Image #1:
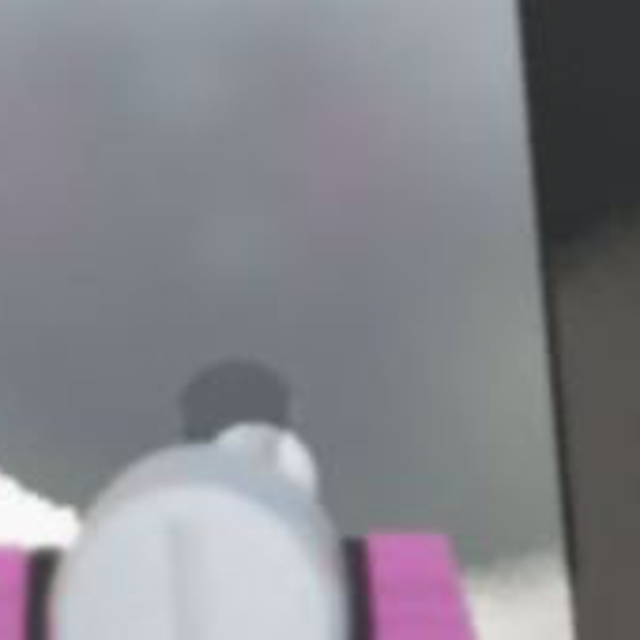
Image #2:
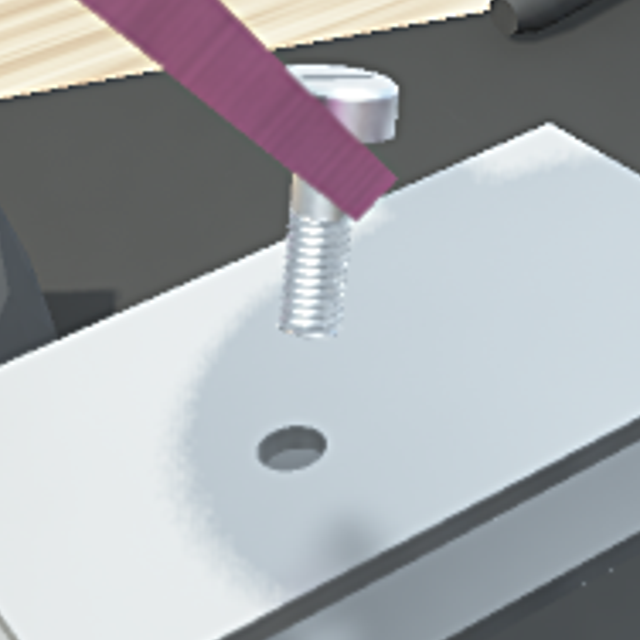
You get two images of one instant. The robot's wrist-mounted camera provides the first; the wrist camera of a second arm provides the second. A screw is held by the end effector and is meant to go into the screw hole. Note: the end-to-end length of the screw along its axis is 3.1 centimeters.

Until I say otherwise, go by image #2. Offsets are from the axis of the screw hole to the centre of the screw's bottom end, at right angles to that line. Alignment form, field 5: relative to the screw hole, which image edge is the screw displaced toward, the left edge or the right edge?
Right edge
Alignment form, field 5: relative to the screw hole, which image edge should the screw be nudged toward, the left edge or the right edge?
Left edge
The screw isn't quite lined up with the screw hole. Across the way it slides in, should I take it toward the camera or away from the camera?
toward
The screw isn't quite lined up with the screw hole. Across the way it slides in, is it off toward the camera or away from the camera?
away
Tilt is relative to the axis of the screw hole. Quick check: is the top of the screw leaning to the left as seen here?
No.
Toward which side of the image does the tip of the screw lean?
Left
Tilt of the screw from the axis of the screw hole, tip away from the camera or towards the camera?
towards
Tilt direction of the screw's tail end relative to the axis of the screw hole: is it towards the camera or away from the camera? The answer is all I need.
away
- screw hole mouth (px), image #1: [236, 416]
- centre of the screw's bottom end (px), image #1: [257, 485]
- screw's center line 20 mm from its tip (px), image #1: [221, 567]
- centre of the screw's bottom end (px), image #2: [309, 328]
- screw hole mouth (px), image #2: [291, 448]
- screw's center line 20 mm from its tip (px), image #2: [326, 170]
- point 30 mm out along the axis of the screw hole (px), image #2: [255, 248]
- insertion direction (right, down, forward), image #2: [0.14, 0.86, 0.49]
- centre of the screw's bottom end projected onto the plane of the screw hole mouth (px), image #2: [327, 437]
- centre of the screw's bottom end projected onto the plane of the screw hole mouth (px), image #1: [246, 357]
